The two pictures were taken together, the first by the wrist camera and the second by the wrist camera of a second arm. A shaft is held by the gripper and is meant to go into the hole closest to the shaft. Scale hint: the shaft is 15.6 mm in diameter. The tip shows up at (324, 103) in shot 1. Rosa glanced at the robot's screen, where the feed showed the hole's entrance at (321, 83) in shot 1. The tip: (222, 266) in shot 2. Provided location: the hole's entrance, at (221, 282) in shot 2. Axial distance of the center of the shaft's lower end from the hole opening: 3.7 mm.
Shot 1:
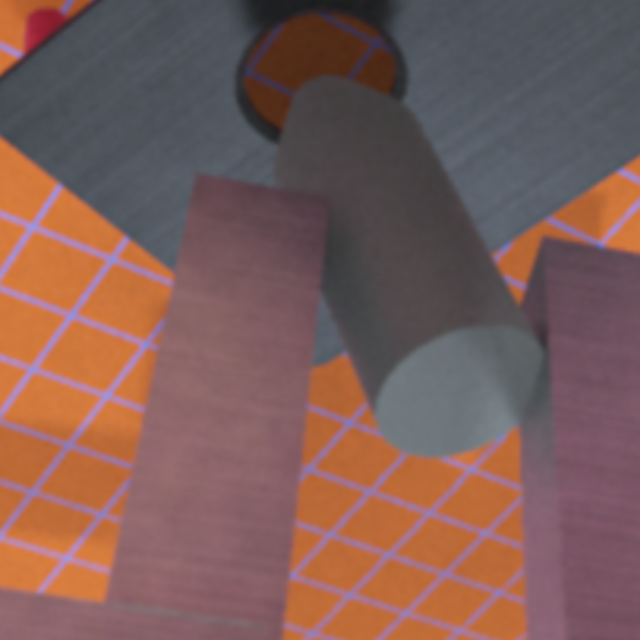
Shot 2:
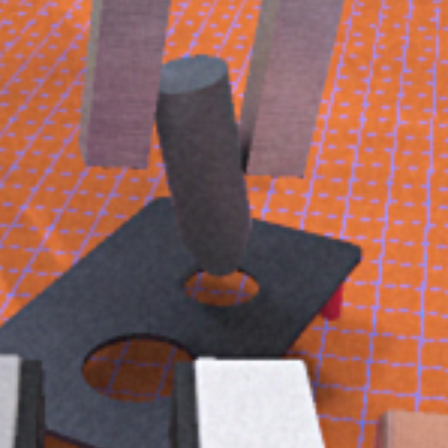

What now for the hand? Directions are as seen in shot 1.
Tilt the shaft's back end 10° to the left and 2° nearer to the camera, pivoting on its tip. Then slide it straight in.
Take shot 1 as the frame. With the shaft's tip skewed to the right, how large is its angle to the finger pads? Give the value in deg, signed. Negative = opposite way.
-20
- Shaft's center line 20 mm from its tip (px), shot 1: (381, 223)
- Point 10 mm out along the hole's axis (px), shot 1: (330, 139)
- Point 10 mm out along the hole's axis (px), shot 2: (222, 240)
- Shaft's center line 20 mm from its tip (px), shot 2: (207, 184)
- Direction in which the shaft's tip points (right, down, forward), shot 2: [0.18, 0.74, 0.65]
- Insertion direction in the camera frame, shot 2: [0.01, 0.78, 0.62]
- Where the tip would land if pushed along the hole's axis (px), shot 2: (221, 281)
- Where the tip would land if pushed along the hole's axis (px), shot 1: (320, 83)
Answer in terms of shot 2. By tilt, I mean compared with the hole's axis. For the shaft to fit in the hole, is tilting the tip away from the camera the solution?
No
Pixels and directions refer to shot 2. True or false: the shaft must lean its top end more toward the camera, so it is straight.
False
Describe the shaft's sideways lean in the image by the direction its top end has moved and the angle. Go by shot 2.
Left, 10°
